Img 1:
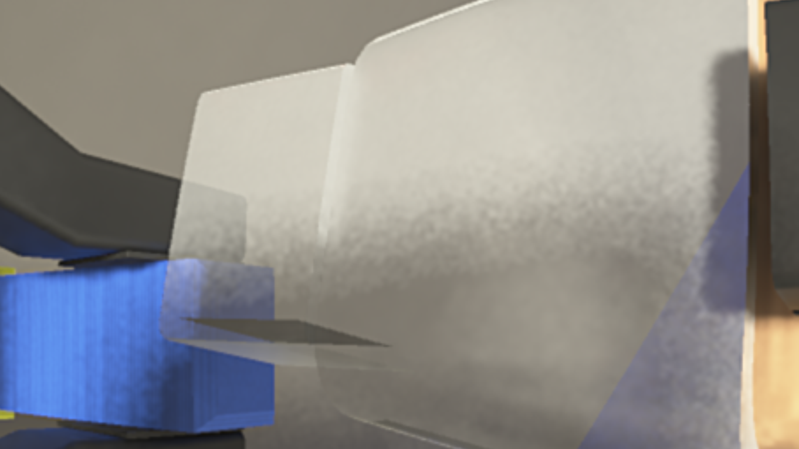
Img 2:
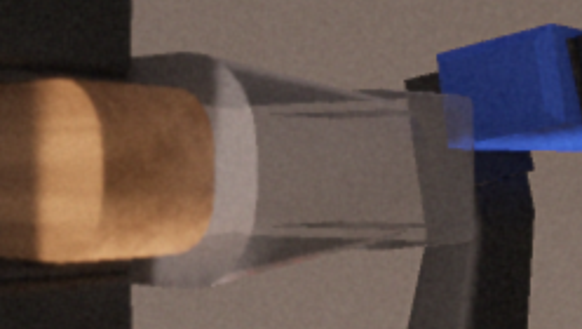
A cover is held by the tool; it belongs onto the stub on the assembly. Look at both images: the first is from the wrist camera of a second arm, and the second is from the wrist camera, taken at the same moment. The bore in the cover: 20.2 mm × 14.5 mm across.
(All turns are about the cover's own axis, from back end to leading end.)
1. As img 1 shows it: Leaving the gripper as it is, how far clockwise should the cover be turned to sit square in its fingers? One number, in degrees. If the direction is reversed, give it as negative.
0

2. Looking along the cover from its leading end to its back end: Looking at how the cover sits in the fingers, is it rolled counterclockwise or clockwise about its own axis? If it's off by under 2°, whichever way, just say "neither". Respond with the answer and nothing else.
neither
